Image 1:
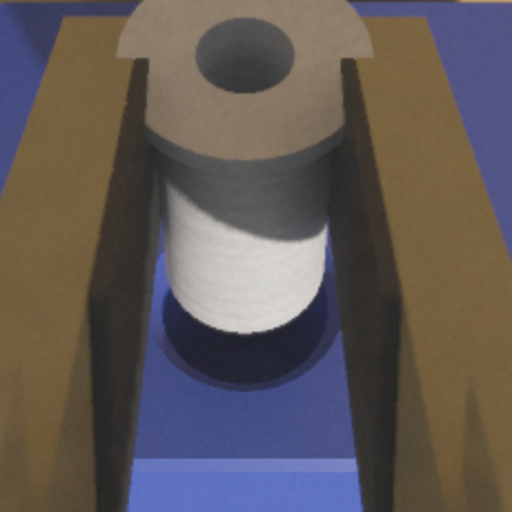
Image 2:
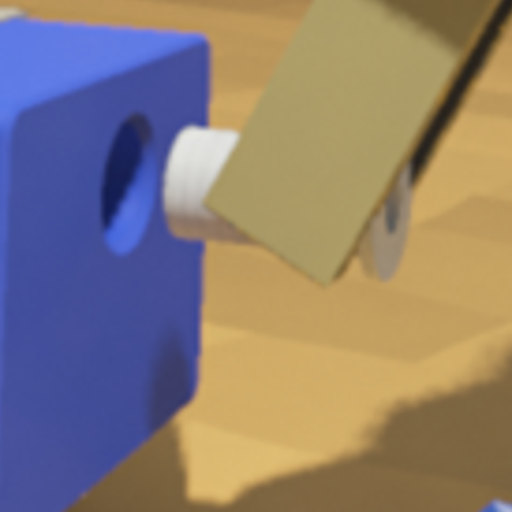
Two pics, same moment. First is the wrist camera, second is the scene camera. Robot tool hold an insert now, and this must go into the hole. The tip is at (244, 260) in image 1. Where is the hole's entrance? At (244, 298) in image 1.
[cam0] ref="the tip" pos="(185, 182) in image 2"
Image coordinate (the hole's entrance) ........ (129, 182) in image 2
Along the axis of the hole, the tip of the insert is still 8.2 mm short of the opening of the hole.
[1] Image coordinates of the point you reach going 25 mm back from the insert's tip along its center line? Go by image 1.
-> (244, 92)

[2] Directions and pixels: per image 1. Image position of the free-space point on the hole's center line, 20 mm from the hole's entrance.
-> (244, 180)

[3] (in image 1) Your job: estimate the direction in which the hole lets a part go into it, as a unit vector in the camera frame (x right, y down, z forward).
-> [0.00, 0.70, 0.72]

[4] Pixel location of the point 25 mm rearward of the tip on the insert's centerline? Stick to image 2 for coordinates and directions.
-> (359, 201)

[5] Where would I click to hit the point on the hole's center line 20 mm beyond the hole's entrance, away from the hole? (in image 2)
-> (266, 197)

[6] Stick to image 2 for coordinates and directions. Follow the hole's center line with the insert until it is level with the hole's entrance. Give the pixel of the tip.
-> (130, 176)

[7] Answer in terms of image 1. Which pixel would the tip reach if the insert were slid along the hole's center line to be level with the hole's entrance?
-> (244, 305)

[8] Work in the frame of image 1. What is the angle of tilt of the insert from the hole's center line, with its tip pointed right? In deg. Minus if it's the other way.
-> 0

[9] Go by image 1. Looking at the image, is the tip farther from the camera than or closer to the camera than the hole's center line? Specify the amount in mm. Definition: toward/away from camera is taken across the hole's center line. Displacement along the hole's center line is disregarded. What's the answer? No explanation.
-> Closer, 0.8 mm

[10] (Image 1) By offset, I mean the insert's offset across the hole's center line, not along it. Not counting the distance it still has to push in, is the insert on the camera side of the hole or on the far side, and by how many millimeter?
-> On the camera side, 0.8 mm.

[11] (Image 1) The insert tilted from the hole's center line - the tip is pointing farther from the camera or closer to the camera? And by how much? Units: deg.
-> 0°

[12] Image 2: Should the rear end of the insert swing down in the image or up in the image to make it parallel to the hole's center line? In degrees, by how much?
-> 0°

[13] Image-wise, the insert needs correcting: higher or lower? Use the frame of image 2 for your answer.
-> Lower

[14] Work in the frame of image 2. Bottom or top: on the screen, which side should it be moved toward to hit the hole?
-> bottom
